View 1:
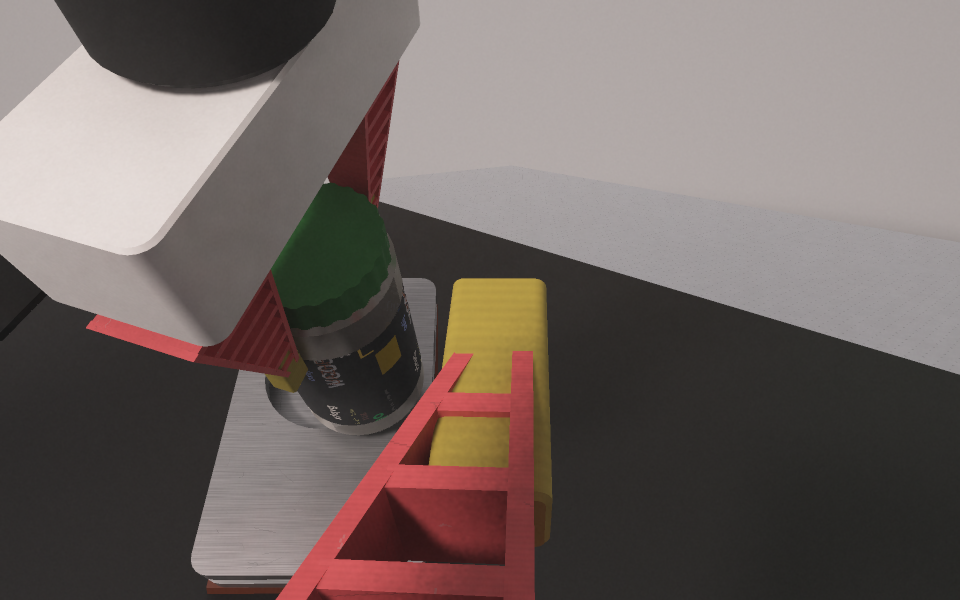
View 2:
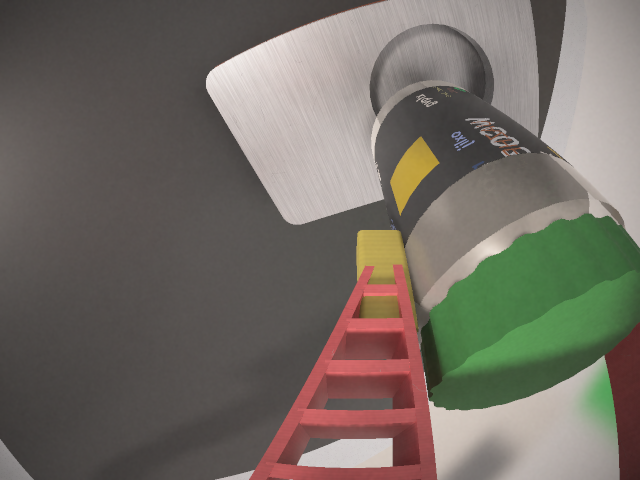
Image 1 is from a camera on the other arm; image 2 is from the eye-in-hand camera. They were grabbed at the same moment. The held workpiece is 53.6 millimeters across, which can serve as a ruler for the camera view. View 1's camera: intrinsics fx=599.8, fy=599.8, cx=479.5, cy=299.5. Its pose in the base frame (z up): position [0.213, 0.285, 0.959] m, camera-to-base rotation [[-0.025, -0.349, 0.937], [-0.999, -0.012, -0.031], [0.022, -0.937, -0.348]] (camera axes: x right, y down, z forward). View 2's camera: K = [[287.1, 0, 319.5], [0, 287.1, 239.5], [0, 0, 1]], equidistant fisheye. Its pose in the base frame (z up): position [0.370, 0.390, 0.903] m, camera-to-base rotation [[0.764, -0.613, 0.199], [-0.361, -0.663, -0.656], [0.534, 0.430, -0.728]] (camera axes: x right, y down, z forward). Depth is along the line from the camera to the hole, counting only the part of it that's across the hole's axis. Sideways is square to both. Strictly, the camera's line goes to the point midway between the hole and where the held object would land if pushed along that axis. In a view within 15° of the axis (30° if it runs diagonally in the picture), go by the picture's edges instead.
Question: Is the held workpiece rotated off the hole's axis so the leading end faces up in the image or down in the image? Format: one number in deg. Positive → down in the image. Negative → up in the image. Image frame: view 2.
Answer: +3

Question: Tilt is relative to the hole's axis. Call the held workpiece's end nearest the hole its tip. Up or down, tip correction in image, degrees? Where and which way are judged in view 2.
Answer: Up 3°

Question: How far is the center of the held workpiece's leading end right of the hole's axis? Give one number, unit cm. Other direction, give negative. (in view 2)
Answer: -0.12

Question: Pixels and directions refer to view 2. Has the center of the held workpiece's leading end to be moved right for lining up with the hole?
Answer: yes

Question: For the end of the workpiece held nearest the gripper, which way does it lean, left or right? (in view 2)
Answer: left

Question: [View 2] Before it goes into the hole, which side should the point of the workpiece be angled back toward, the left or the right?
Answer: It should be angled back toward the left.

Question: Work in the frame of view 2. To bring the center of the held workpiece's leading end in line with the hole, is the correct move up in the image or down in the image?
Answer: up

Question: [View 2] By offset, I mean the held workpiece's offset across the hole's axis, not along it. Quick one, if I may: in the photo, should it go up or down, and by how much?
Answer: Up, 20.7 mm

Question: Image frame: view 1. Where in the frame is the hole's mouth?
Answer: [328, 370]

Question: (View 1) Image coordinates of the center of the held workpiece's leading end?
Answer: [365, 380]

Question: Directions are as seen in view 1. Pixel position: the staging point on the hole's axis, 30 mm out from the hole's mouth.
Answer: [316, 336]

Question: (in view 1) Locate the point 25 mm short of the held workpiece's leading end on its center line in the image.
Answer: [353, 353]

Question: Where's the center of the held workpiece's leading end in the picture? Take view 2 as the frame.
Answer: [431, 139]

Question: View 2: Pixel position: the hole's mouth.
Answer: [436, 90]

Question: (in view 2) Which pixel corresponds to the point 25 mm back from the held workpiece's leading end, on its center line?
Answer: [450, 166]

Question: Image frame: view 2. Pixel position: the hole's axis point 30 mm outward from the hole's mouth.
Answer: [468, 114]

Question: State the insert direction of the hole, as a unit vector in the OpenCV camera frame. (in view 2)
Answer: [-0.02, -0.70, 0.72]

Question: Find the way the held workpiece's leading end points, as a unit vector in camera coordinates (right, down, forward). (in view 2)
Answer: [0.04, -0.66, 0.75]

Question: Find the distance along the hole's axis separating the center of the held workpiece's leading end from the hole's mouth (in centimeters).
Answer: 0.71

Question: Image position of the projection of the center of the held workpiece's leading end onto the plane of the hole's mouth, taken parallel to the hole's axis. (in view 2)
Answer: [426, 133]

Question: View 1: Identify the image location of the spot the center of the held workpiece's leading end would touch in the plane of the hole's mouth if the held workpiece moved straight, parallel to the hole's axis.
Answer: [367, 387]

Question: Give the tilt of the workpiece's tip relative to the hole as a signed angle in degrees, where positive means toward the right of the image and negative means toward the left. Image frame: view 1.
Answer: +4°

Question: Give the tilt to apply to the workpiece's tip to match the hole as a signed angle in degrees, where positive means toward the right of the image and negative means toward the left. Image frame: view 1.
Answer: -4°
